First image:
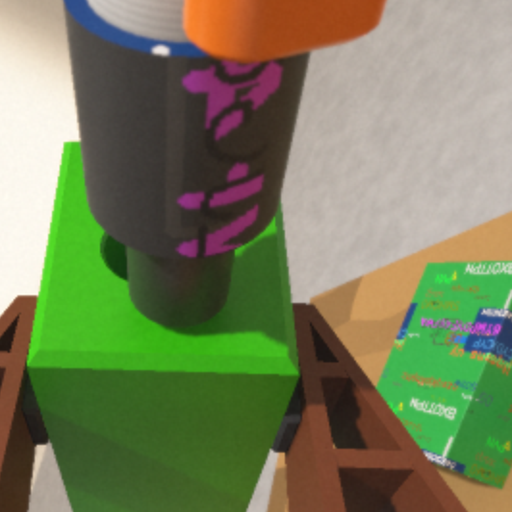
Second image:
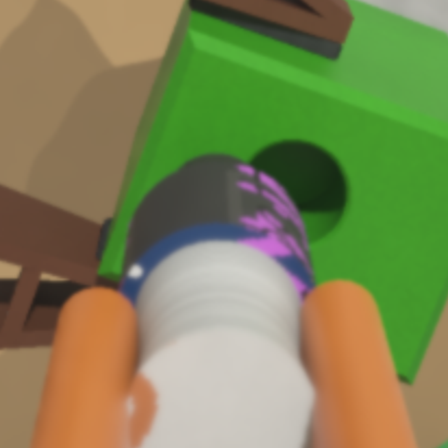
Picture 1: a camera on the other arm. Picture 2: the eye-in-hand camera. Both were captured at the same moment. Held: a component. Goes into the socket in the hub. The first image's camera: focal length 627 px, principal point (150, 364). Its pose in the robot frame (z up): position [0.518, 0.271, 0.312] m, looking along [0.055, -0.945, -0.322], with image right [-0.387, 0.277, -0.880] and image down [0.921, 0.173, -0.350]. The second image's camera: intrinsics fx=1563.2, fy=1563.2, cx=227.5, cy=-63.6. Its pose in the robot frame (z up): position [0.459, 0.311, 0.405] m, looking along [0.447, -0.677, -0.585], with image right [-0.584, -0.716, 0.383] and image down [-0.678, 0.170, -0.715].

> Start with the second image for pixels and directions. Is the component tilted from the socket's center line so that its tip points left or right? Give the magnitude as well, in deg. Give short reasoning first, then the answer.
Tip at (215, 201)
30 mm back along its center line: (218, 315)
If it were straight, that would be at (206, 315)
The difference has a component of 11.9 px right
At about 11.73 px/mm, that's 11.9 / 11.73 = 1.0 mm
Its back end leans asin(1.0 / 30) = 2° that way, so its tip points left
=> Left, 2°
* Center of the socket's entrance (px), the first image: (153, 245)
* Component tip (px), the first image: (178, 290)
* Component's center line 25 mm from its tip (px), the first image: (187, 73)
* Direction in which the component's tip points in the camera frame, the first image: [0.01, 0.56, 0.83]
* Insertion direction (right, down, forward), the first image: [0.00, 0.53, 0.85]
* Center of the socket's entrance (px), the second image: (292, 196)
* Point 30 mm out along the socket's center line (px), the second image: (300, 307)
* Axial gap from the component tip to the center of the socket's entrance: 1.2 mm
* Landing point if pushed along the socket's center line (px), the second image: (215, 198)
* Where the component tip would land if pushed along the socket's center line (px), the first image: (178, 296)
